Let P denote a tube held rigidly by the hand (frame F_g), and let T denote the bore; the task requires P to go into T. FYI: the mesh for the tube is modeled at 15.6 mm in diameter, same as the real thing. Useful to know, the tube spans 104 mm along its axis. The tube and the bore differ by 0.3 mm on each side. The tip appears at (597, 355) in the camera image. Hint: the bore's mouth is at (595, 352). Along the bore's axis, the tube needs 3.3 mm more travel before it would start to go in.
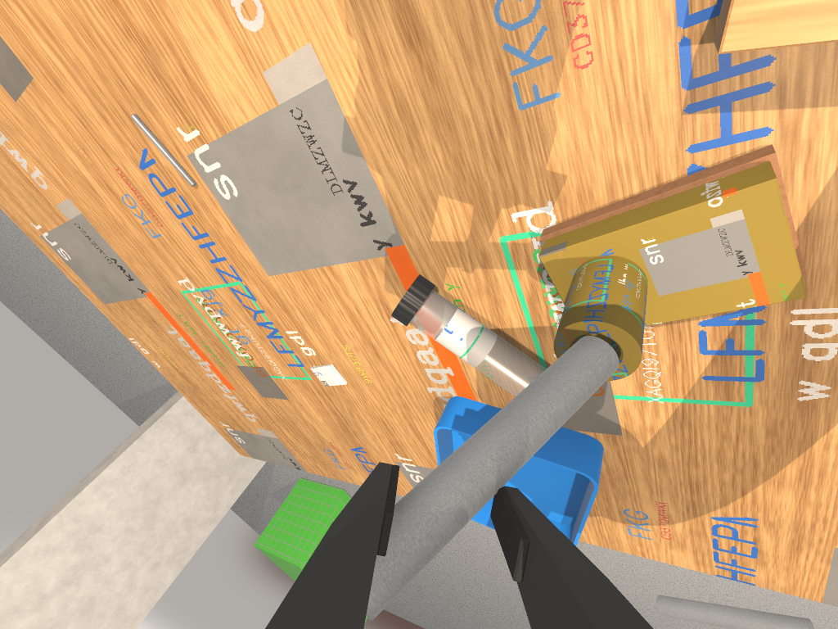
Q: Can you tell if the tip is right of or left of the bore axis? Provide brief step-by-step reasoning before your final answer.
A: Tip at (597, 355), bore at (595, 352)
Gap along the axis ≈ 3.3 mm
Pushed straight in, it lands at (598, 348)
Its miss has a component of 2.1 px right
Scale that way ≈ 3.07 px/mm
Offset = 2.1 / 3.07 = 0.7 mm
So: right
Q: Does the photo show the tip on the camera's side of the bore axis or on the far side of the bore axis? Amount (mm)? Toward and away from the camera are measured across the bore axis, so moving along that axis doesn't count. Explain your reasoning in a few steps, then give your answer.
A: Tip at (597, 355), bore at (595, 352)
Gap along the axis ≈ 3.3 mm
Pushed straight in, it lands at (598, 348)
Its miss has a component of 4.4 px towards the camera
Scale that way ≈ 2.03 px/mm
Offset = 4.4 / 2.03 = 2.2 mm
So: camera's side, 2.2 mm
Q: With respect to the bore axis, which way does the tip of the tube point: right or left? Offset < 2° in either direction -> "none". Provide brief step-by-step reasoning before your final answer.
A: Tip at (597, 355)
50 mm back along its center line: (502, 445)
If it were straight, that would be at (572, 483)
The difference has a component of 77.2 px left
At about 3.79 px/mm, that's 77.2 / 3.79 = 20.4 mm
Its rear end leans asin(20.4 / 50) = 24° that way, so its tip points right
So: right
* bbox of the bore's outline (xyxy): [571, 335, 620, 368]
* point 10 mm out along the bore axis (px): (591, 372)
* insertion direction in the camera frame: [0.42, -0.62, 0.66]
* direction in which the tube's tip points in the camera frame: [0.75, -0.49, 0.45]
